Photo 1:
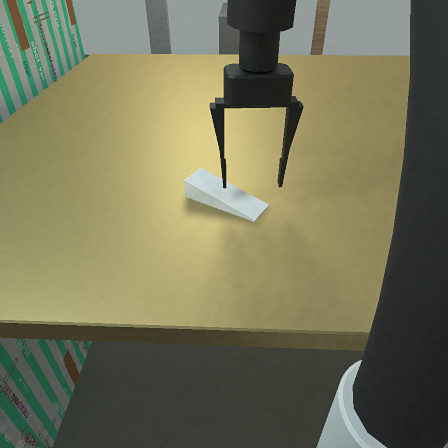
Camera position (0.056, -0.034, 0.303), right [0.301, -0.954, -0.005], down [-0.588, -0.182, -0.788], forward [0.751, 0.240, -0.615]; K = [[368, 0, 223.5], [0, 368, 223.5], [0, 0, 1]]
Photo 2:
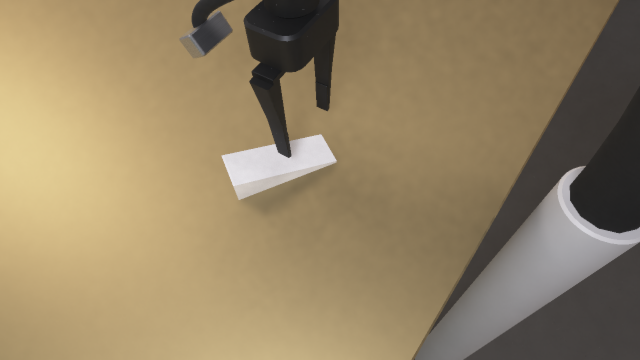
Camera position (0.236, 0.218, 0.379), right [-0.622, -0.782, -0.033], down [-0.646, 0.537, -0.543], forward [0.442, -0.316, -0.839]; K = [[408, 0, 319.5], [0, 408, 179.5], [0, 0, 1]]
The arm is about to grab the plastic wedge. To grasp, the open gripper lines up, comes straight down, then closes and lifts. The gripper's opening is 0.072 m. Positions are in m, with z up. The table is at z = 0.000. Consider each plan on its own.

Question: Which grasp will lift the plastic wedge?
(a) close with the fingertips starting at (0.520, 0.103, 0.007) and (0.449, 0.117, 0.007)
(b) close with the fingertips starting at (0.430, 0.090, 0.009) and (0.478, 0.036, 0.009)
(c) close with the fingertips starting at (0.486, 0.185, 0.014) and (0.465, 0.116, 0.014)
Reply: (a)

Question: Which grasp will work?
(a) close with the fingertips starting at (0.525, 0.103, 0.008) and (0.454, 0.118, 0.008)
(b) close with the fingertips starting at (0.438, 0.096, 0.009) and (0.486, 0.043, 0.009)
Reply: (a)

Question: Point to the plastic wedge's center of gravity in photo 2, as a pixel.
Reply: (267, 166)

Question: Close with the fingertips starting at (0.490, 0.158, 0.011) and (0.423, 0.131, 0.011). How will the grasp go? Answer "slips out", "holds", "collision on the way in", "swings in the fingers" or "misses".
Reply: collision on the way in

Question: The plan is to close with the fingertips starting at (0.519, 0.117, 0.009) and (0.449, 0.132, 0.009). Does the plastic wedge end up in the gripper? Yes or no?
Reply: Yes

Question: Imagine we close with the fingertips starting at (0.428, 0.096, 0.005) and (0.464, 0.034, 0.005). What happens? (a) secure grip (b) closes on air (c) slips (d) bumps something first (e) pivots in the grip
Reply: c

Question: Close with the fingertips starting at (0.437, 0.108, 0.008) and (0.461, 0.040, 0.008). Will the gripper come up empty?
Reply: Yes.

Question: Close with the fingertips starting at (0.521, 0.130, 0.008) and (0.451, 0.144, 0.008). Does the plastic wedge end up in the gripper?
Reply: Yes.
